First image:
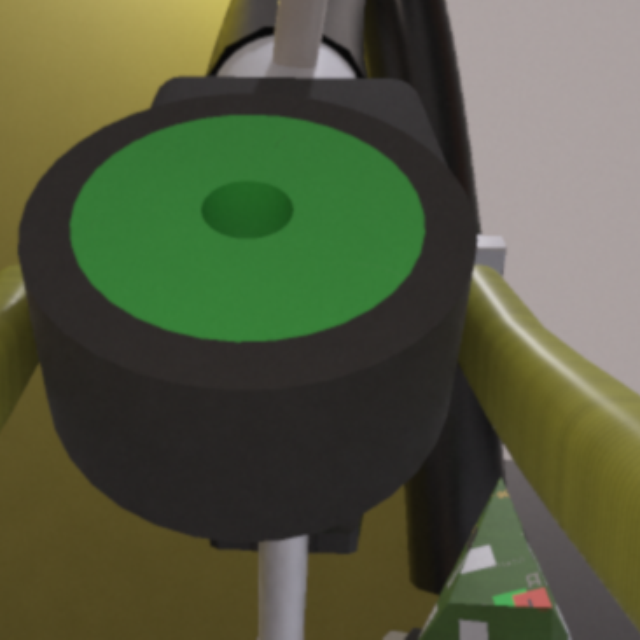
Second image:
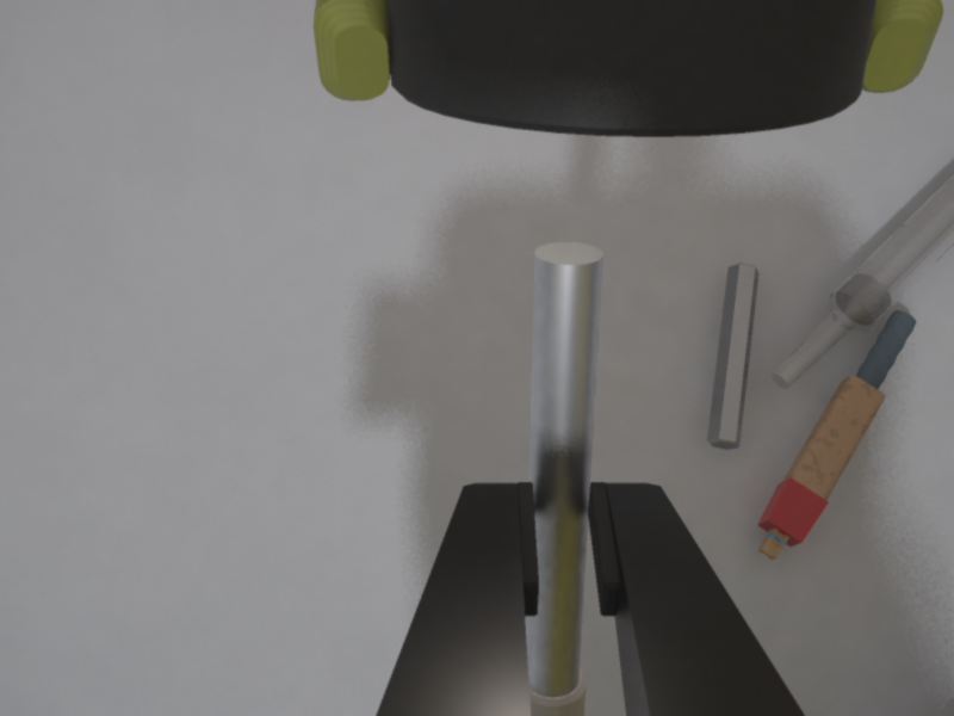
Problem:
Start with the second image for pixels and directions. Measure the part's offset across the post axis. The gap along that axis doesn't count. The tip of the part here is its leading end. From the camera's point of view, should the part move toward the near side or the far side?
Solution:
Toward the near side.
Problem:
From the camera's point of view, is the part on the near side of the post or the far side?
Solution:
The far side.
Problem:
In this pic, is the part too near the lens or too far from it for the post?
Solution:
Too far
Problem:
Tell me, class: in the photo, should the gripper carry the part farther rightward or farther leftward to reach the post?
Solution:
It should carry it farther leftward.
